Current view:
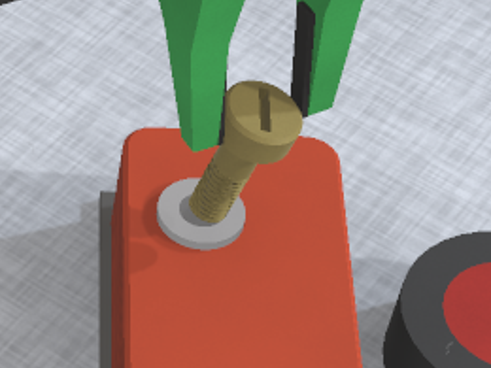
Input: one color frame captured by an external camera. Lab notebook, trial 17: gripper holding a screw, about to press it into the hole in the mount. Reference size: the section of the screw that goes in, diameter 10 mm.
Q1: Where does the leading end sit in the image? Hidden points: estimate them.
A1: [207, 207]
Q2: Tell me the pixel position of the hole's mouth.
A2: [201, 209]
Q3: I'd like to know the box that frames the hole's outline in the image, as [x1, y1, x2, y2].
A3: [179, 193, 224, 226]
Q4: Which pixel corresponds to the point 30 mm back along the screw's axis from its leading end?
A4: [254, 127]
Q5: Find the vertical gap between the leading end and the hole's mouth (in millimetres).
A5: 9 mm
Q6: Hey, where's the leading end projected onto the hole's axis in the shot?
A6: [206, 185]
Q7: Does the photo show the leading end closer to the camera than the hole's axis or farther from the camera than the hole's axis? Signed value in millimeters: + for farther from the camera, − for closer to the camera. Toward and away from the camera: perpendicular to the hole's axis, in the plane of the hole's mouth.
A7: -7
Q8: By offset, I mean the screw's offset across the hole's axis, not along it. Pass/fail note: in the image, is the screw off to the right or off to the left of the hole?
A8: Off to the right
